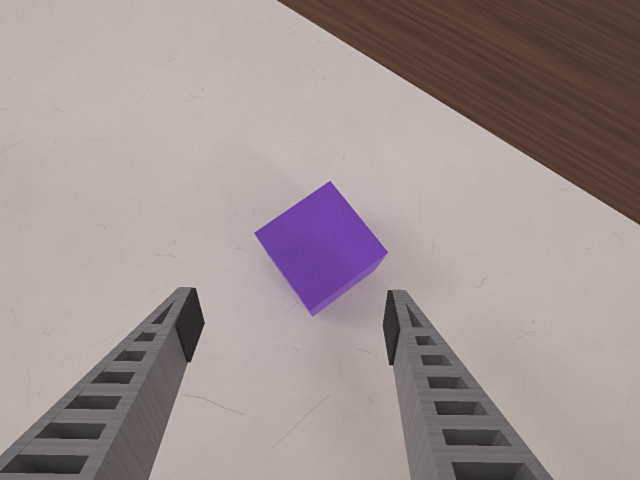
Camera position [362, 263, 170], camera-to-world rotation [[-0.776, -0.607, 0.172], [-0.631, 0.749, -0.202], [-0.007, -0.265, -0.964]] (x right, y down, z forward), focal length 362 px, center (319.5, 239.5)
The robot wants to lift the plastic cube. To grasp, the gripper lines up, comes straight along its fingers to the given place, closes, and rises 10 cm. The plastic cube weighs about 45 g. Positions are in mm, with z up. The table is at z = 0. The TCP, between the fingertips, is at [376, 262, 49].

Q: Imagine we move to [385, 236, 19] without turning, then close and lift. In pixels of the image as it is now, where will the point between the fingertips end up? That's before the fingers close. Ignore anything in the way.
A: [322, 253]

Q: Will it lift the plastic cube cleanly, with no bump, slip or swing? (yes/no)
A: yes
